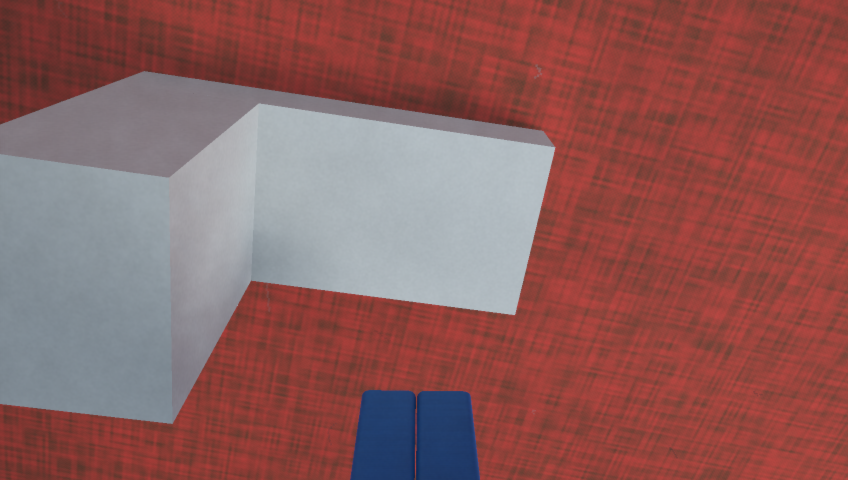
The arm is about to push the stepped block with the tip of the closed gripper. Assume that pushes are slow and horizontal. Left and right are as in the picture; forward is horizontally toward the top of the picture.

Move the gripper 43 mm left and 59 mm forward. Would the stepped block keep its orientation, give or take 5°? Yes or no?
No

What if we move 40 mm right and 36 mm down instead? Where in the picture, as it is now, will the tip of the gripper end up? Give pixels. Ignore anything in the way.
(580, 314)

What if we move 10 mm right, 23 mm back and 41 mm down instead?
(456, 378)

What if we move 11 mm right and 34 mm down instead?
(464, 319)
